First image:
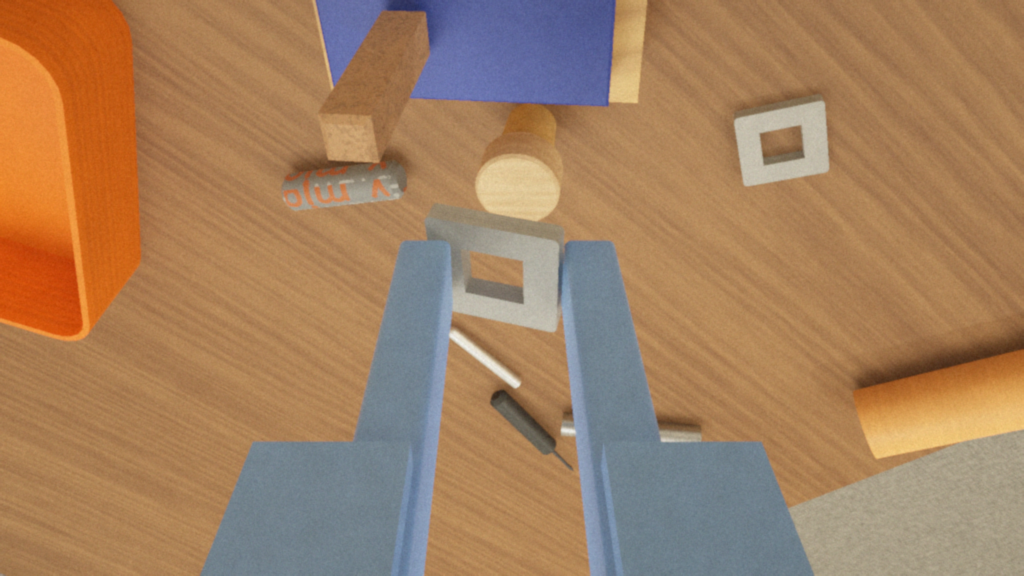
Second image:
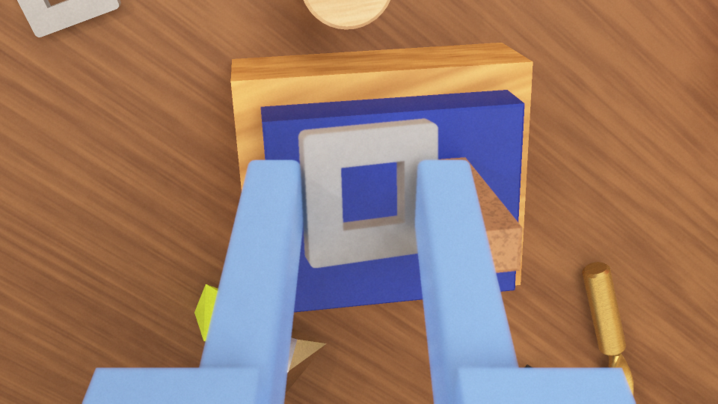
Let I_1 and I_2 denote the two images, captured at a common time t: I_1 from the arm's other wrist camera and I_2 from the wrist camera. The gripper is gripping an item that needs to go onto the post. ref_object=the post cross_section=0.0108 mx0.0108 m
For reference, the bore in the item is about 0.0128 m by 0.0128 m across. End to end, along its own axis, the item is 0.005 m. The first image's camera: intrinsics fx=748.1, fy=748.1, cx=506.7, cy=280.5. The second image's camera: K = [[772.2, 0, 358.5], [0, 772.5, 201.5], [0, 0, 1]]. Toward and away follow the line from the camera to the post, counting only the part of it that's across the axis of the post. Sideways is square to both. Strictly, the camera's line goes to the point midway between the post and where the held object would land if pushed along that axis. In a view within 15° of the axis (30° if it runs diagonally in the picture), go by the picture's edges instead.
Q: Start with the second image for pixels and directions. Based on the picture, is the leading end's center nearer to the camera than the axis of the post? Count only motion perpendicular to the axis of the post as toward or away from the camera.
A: Yes

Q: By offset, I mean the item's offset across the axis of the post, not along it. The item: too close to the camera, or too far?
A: Too close

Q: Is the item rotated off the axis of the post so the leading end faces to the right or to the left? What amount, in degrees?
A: 10 degrees left

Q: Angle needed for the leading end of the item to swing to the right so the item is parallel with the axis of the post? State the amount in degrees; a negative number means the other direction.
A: 10

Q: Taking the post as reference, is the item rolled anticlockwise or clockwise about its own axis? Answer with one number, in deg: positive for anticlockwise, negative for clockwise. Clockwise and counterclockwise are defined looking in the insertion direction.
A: -1
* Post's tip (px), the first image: (346, 142)
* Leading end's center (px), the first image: (499, 261)
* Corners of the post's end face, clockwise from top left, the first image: (323, 123), (363, 125), (369, 160), (331, 158)
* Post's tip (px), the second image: (500, 254)
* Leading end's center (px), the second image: (366, 189)
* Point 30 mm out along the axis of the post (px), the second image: (548, 324)
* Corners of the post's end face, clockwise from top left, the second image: (483, 239), (518, 236), (516, 268), (482, 271)
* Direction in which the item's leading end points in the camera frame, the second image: [-0.29, -0.30, 0.91]
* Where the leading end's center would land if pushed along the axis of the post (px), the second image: (361, 175)
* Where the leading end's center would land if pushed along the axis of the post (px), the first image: (505, 236)
